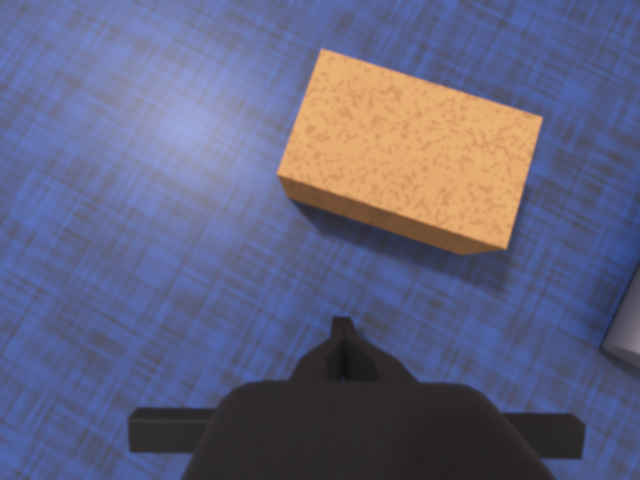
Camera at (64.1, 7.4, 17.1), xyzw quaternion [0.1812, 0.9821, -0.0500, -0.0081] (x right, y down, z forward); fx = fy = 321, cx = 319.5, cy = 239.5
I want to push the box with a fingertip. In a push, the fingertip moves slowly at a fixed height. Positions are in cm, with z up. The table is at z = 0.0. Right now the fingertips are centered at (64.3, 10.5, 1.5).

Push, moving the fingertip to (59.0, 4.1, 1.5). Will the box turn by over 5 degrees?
No.

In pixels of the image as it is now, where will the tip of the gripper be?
(391, 173)

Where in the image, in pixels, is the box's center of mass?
(398, 162)

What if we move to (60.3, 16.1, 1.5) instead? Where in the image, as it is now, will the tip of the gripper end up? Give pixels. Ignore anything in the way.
(464, 419)

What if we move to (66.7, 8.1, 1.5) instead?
(275, 304)

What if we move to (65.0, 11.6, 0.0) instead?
(334, 355)
